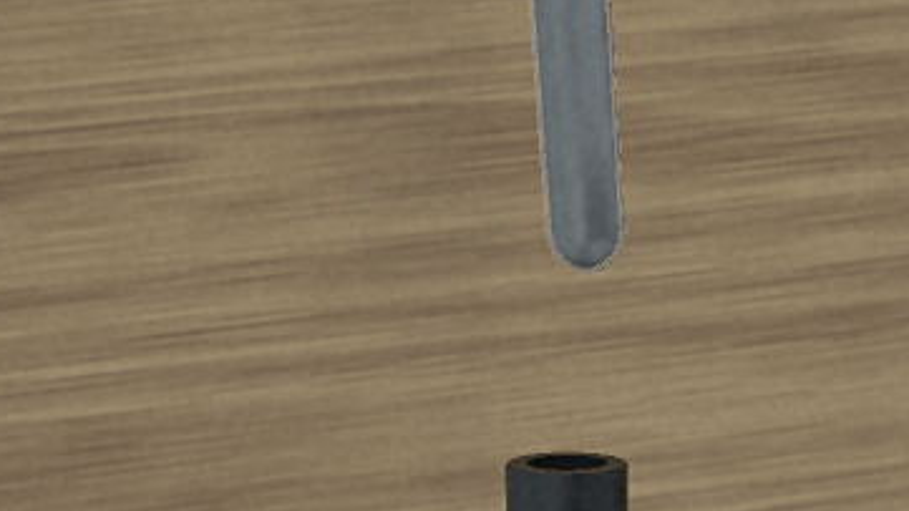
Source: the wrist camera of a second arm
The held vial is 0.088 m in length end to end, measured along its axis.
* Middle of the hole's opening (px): [567, 462]
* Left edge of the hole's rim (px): [526, 462]
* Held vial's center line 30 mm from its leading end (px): [573, 55]
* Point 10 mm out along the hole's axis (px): [566, 397]
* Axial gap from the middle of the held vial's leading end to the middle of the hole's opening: 0.0287 m
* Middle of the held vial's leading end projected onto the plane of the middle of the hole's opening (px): [588, 466]
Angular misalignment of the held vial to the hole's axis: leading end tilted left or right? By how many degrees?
Right, 4°
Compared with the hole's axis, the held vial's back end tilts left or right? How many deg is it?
Left, 4°
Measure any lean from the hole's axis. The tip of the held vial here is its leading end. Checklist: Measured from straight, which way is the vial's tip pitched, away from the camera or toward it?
The tip is pitched 5° away from the camera.
